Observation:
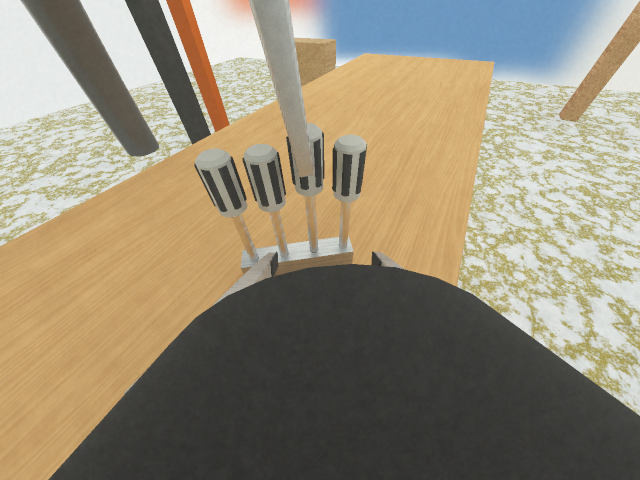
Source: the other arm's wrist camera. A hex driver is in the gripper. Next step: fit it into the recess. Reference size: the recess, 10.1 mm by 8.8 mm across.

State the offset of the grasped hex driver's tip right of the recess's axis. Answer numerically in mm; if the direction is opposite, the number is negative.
0.0

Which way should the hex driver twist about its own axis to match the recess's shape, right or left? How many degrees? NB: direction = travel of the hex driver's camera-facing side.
Unclear from this view: probably between 15 degrees left and 21 degrees right. A closer look or another angle would help.

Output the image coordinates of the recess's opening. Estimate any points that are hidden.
x=314, y=249

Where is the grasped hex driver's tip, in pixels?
x=314, y=249

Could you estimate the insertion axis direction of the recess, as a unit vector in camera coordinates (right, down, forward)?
[0.03, 0.66, 0.75]

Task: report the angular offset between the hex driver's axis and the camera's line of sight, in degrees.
39

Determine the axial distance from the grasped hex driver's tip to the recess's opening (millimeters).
0.2

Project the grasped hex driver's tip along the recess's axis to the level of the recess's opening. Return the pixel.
x=314, y=249
